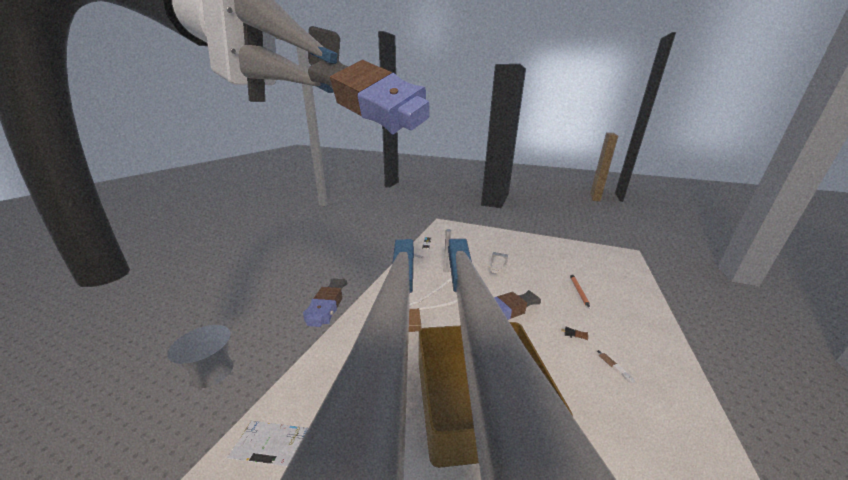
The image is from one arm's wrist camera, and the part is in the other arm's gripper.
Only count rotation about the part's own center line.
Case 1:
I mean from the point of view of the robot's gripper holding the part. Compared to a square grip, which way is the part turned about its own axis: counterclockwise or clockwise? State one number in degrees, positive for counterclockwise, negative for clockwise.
-24
